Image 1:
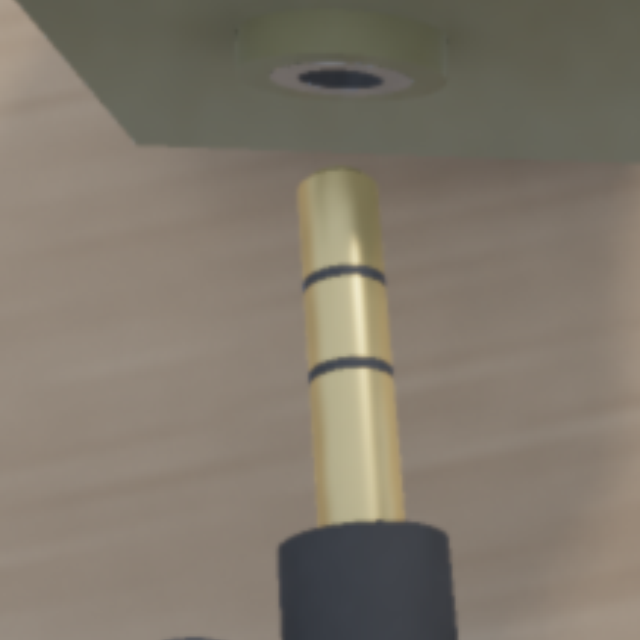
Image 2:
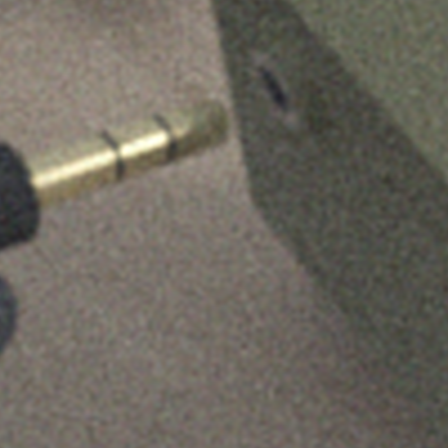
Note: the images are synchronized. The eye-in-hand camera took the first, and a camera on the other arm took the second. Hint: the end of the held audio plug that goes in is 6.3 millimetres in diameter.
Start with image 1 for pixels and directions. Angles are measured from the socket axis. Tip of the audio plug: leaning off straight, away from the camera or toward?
Away
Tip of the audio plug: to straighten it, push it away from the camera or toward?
Toward
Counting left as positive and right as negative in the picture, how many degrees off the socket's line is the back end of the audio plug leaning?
-6°
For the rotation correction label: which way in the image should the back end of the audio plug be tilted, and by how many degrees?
Left, 6°
